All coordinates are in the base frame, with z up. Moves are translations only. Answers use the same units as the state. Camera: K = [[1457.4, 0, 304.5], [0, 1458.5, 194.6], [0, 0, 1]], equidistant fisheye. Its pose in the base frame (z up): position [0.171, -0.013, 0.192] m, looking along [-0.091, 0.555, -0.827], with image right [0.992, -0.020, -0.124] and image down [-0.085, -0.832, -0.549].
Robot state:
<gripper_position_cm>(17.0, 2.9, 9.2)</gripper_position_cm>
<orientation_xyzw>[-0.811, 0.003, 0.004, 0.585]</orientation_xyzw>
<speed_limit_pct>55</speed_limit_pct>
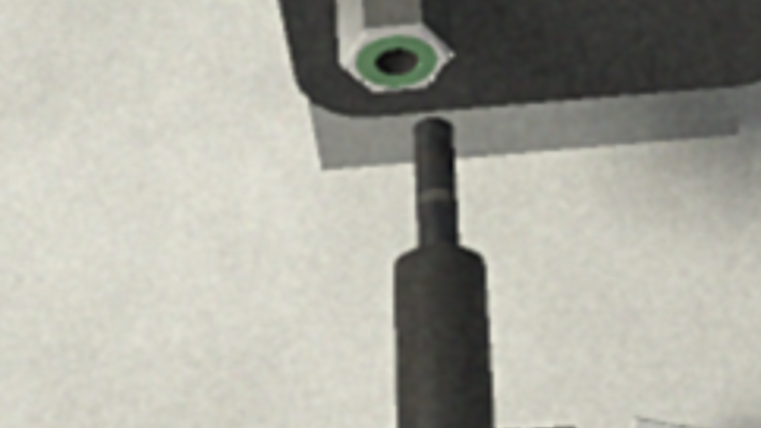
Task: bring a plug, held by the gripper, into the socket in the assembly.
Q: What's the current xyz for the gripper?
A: (17.0, 2.9, 9.2)

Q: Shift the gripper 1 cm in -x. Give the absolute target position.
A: (16.0, 2.9, 9.2)

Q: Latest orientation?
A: [-0.811, 0.003, 0.004, 0.585]

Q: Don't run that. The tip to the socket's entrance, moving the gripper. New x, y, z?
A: (16.7, 3.6, 9.2)
